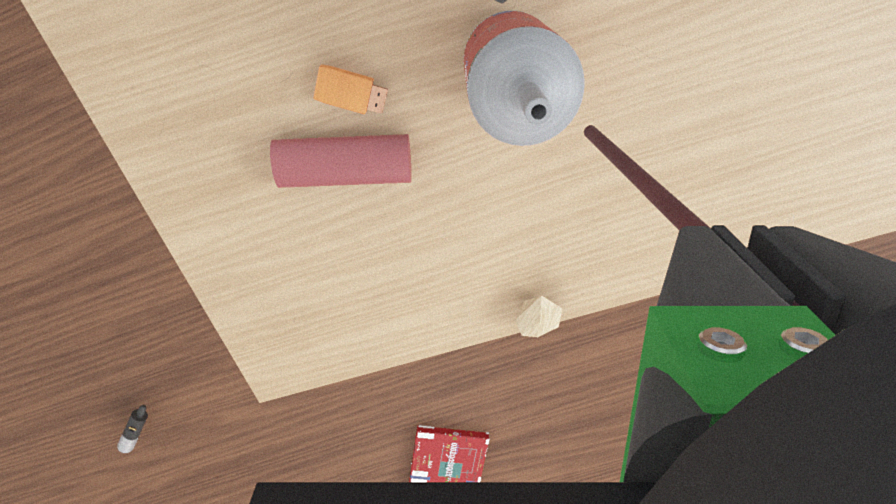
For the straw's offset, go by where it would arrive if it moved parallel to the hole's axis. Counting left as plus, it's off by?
-15.0 mm
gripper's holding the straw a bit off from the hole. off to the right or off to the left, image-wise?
to the right
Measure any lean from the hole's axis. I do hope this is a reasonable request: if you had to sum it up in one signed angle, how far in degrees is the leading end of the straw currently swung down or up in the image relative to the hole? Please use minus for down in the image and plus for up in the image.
-3.6°
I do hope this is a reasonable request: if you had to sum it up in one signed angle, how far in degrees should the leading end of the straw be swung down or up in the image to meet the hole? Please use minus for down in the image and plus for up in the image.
+3.6°
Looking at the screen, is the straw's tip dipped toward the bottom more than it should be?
Yes
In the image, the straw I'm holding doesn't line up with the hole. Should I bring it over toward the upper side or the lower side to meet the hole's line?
upper
